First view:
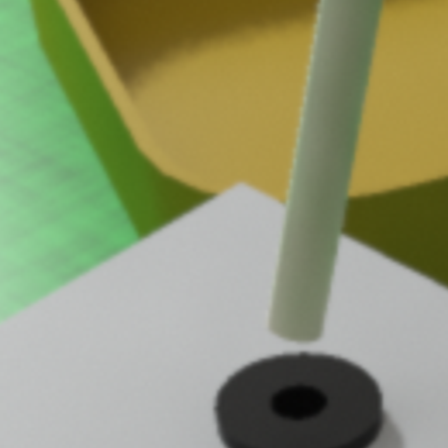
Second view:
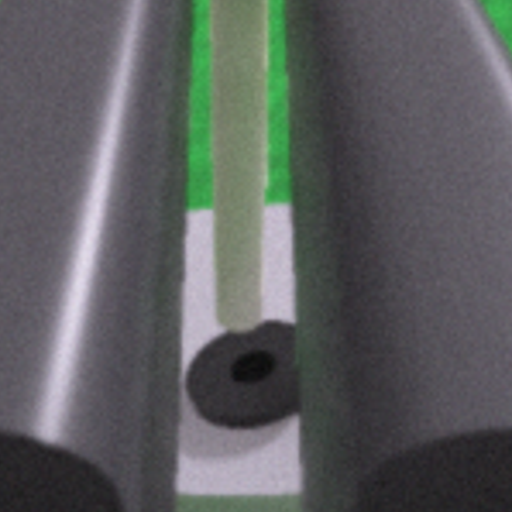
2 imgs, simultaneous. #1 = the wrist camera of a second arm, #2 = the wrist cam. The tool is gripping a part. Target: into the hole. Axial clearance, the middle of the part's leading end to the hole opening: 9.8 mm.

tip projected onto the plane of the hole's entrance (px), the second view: (258, 366)
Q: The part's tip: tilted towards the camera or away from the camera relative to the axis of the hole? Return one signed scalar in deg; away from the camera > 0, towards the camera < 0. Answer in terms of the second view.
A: 10
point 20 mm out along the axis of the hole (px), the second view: (212, 257)
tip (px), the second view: (238, 314)
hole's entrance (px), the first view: (298, 402)
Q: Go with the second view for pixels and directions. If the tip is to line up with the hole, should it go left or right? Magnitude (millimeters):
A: left, 0.7 mm
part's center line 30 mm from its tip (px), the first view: (338, 77)
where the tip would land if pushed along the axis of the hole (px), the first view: (301, 399)
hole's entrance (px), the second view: (253, 367)
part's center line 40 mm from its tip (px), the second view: (238, 76)
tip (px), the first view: (294, 328)
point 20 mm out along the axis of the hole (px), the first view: (282, 255)
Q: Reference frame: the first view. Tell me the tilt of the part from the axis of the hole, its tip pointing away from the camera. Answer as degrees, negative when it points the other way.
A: -9
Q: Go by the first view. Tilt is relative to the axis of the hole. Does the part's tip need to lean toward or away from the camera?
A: It needs to lean away from the camera.
